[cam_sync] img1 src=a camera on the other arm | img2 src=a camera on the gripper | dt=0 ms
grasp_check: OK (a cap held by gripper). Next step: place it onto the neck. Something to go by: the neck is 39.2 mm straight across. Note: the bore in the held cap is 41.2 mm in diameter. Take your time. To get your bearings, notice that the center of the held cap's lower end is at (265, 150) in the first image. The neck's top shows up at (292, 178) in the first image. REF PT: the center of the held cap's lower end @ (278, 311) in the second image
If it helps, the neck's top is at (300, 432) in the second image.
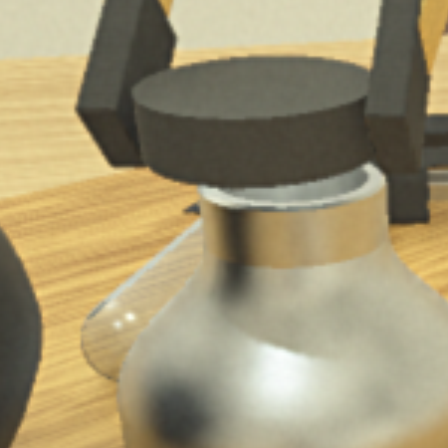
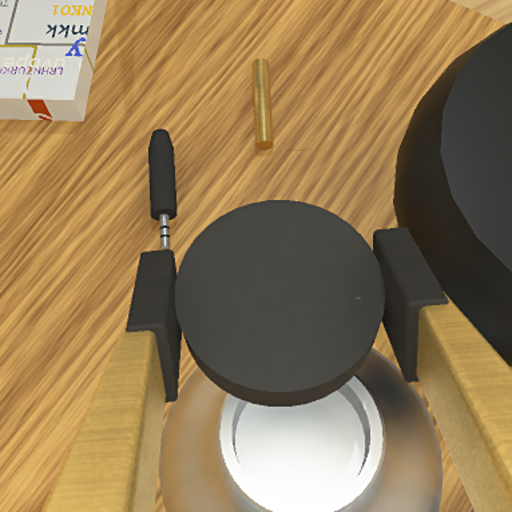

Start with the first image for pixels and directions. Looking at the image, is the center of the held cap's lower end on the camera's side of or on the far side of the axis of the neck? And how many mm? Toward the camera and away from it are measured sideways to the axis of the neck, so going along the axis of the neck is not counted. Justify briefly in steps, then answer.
Lower end at (265, 150), neck at (292, 178)
Gap along the axis ≈ 13.6 mm
Pushed straight on, it lands at (271, 217)
Its miss has a component of 38.2 px towards the camera
Scale that way ≈ 1.53 px/mm
Offset = 38.2 / 1.53 = 25.0 mm
So: camera's side, 25.0 mm

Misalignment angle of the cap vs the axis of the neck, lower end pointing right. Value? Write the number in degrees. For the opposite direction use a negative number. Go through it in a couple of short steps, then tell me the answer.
Lower end at (265, 150)
10 mm back along its center line: (259, 98)
If it were straight, that would be at (260, 98)
The difference has a component of 1.4 px left
At about 5.52 px/mm, that's 1.4 / 5.52 = 0.3 mm
Its top leans asin(0.3 / 10) = 2° that way, so its lower end points right
So: 2

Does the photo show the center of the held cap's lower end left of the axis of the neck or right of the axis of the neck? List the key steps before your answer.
Lower end at (265, 150), neck at (292, 178)
Gap along the axis ≈ 13.6 mm
Pushed straight on, it lands at (271, 217)
Its miss has a component of 24.6 px left
Scale that way ≈ 5.03 px/mm
Offset = 24.6 / 5.03 = 4.9 mm
So: left

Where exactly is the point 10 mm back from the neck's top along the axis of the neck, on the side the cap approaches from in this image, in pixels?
(289, 132)

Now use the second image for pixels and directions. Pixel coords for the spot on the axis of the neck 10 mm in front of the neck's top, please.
(301, 424)

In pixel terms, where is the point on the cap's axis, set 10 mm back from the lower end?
(278, 295)

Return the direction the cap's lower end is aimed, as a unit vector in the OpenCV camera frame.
[0.09, 0.40, 0.91]

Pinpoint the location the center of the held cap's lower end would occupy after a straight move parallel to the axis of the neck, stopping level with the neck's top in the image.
(279, 330)

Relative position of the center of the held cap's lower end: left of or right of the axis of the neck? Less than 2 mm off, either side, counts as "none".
left
